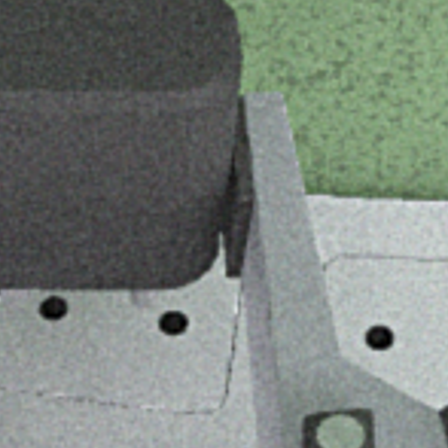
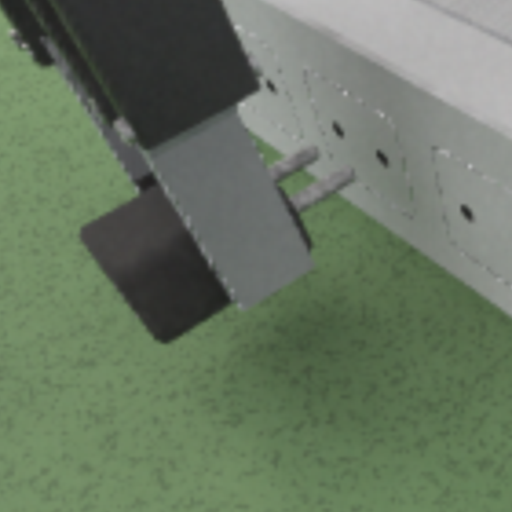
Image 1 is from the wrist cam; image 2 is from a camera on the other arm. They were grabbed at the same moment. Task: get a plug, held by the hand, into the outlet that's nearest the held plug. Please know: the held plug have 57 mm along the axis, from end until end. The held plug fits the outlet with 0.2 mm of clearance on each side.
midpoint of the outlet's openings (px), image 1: (113, 316)
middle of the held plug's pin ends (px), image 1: (79, 296)
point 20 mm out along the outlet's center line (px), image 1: (102, 252)
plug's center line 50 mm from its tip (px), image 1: (71, 74)
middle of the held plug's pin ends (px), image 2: (333, 160)
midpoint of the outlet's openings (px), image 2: (359, 144)
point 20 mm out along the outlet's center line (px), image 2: (293, 183)
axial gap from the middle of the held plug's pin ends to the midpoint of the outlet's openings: 10.0 mm
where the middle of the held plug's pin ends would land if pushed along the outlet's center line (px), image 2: (366, 141)
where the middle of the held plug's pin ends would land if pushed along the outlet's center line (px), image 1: (86, 326)
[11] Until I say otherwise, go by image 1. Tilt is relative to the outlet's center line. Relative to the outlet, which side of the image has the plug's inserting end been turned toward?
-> Left
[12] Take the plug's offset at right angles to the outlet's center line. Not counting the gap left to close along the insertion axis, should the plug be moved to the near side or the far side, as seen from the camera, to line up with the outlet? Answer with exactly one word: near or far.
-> far
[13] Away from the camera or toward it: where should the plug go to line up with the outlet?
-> Away from it
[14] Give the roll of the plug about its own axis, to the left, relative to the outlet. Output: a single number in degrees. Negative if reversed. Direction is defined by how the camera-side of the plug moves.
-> -11
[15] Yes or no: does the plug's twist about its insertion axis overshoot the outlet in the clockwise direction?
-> No
